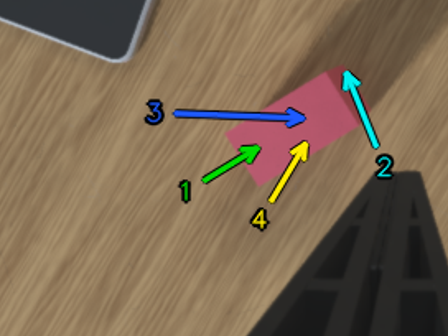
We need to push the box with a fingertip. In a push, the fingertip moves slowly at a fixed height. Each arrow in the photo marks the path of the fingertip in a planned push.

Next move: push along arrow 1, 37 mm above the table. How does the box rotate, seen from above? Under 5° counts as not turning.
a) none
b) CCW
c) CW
a
